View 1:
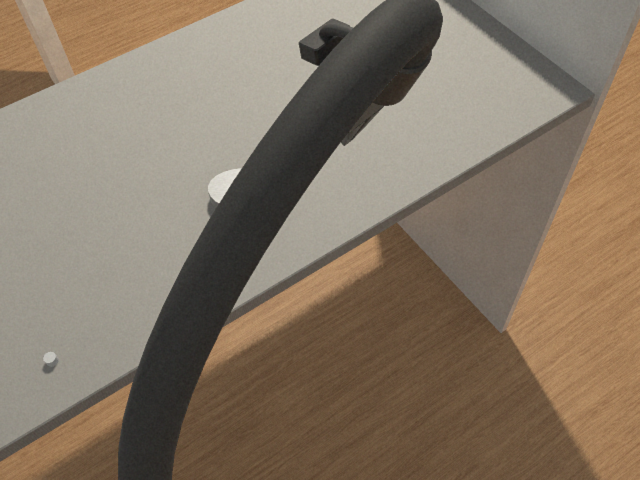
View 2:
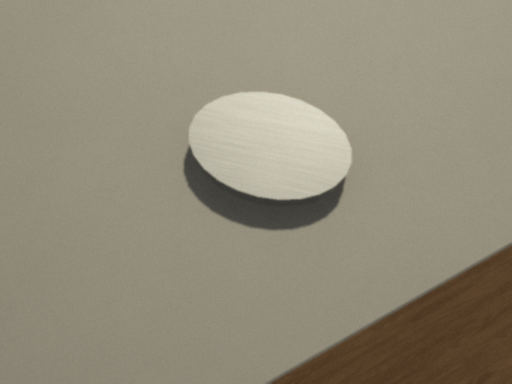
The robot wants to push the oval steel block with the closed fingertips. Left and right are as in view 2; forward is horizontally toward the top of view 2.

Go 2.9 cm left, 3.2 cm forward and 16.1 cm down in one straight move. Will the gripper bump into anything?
No.
